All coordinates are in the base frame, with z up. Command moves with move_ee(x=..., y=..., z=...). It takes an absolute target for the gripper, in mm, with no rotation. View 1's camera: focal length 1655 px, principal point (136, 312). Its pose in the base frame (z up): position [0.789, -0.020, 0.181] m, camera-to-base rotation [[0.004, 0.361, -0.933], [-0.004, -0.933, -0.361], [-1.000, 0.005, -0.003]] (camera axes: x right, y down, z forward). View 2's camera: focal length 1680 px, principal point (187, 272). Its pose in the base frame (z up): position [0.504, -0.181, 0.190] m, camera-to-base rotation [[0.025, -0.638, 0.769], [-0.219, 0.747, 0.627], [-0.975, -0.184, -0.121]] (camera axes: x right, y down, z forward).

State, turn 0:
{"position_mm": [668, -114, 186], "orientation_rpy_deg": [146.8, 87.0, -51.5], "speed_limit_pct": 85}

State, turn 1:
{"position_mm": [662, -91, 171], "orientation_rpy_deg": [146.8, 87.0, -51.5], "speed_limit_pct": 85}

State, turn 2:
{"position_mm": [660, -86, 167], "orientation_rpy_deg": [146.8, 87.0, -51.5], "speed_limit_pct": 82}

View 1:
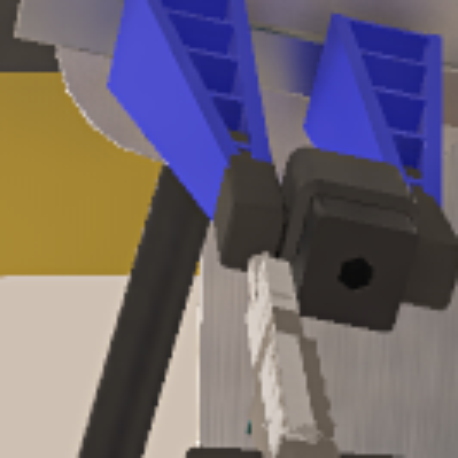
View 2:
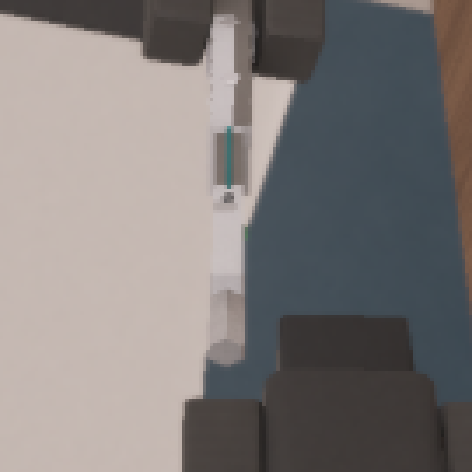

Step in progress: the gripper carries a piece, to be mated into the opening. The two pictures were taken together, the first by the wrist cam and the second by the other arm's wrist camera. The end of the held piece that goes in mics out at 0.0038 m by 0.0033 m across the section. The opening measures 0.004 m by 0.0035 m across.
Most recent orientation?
[146.8, 87.0, -51.5]
